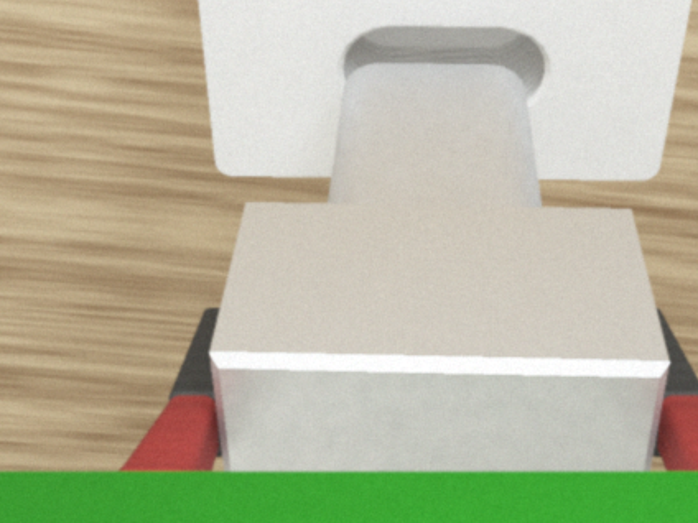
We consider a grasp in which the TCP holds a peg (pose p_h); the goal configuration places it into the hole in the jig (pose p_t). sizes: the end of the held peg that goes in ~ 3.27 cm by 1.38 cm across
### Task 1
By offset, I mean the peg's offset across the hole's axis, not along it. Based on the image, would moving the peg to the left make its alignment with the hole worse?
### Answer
Yes

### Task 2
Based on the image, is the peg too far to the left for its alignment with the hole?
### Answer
Yes

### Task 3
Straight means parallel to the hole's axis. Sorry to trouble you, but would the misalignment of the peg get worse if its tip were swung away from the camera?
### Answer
Yes

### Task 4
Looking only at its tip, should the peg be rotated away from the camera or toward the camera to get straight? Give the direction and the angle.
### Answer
Toward the camera, 3°
